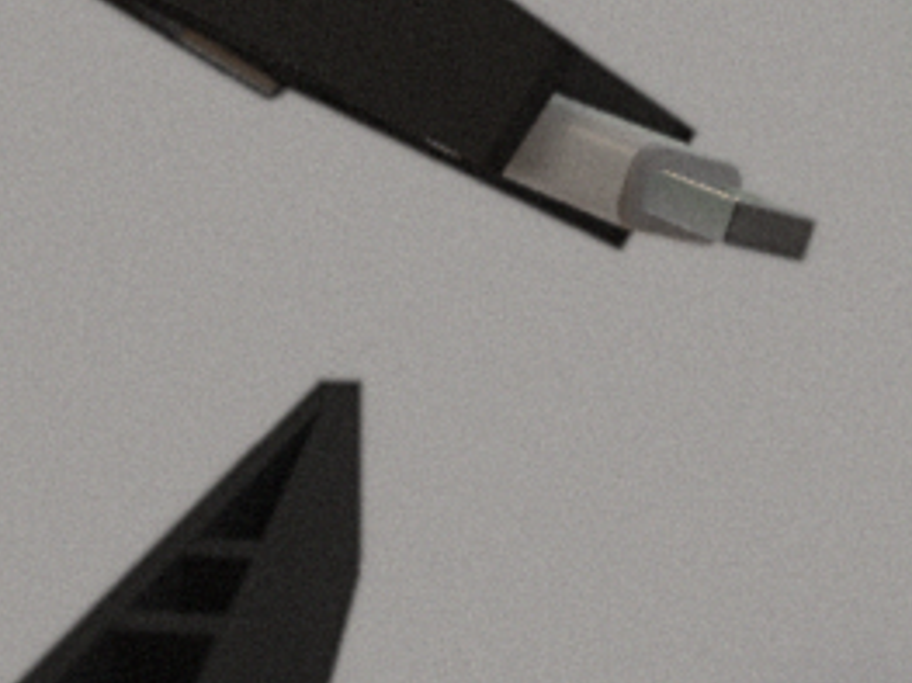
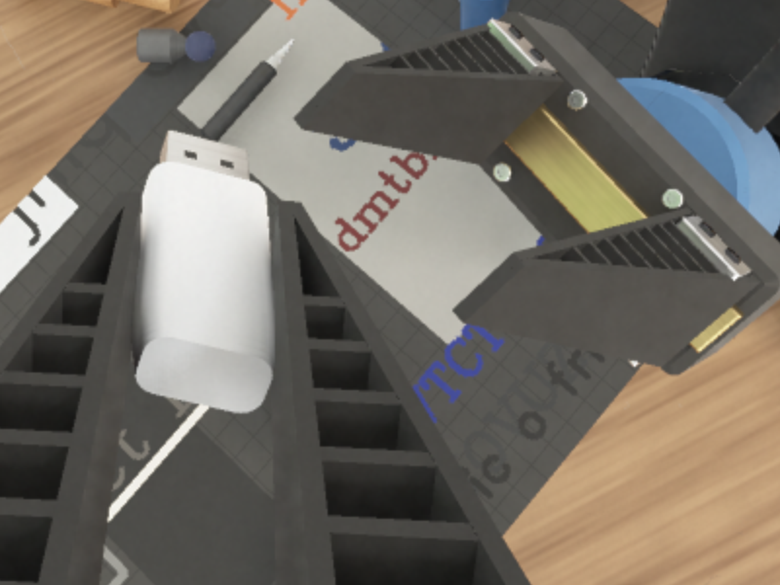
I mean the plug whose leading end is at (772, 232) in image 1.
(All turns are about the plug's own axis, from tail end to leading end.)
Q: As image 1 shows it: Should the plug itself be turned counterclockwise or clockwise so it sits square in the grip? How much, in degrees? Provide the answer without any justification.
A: Clockwise, 14°
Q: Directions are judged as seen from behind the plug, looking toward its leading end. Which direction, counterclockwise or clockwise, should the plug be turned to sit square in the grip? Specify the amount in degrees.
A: Counterclockwise, 14°
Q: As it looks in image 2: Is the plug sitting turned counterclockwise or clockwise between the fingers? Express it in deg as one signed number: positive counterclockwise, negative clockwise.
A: -14
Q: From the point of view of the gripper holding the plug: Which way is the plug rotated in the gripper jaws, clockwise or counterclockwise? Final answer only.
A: Clockwise
